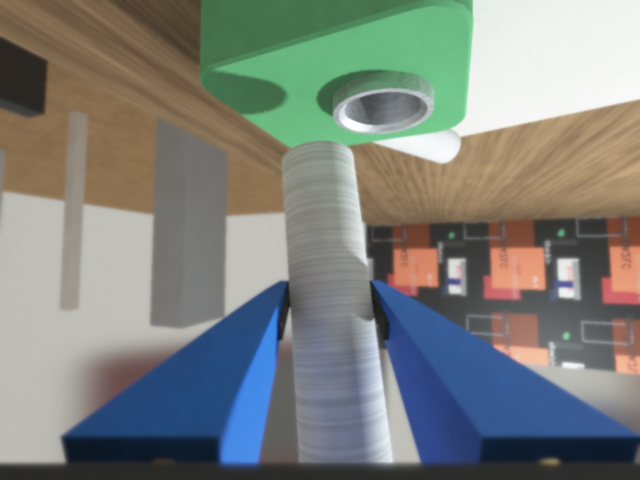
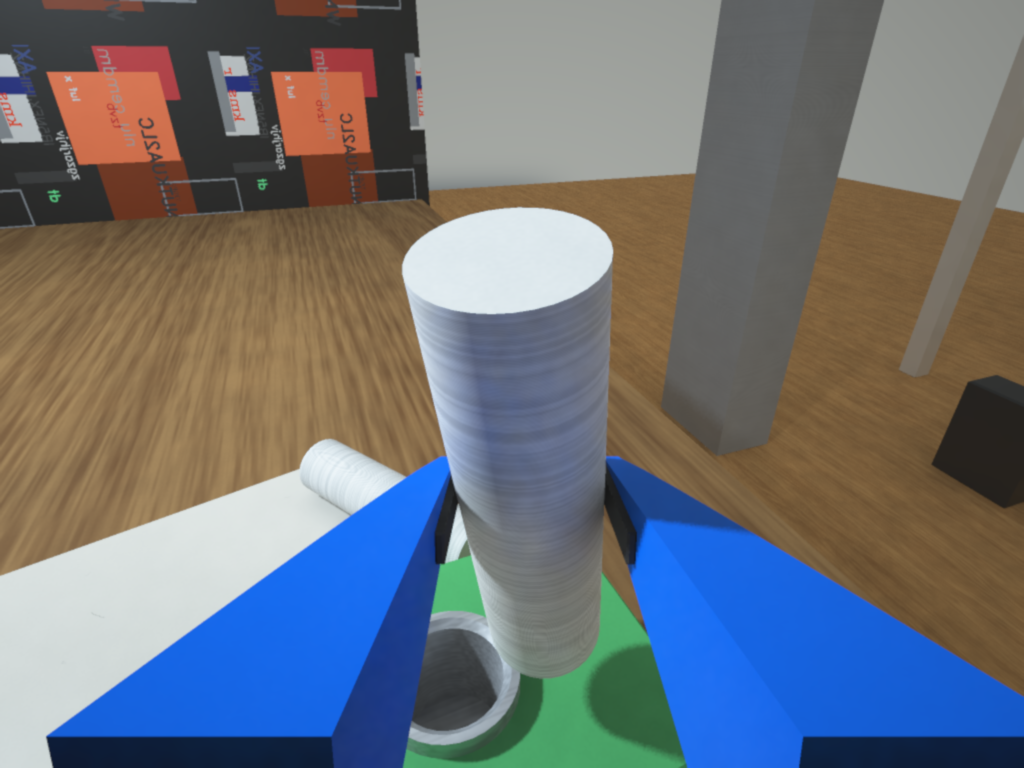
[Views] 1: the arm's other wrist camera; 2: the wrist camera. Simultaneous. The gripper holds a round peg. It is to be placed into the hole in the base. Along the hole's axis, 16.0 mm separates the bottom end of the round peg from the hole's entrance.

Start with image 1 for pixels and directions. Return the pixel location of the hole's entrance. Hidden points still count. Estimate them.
(382,114)
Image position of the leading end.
(317,161)
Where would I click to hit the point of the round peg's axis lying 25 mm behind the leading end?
(323,229)
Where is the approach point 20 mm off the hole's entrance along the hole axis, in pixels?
(382,171)
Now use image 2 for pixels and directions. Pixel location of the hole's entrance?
(448,670)
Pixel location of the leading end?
(544,620)
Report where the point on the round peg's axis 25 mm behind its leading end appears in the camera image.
(538,560)
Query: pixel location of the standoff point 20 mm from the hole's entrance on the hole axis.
(443,613)
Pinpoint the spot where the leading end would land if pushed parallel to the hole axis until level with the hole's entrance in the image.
(542,666)
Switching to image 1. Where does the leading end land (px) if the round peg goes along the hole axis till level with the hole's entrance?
(317,116)
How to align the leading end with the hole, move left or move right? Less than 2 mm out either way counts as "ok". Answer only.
right
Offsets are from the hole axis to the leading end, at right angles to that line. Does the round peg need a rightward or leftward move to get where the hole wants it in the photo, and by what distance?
Rightward, 22.3 mm
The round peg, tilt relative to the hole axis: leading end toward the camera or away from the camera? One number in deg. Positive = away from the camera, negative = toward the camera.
12
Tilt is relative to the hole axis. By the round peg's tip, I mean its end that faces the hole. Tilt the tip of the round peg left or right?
Right
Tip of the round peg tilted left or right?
Left
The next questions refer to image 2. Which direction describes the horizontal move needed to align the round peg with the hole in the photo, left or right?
Left
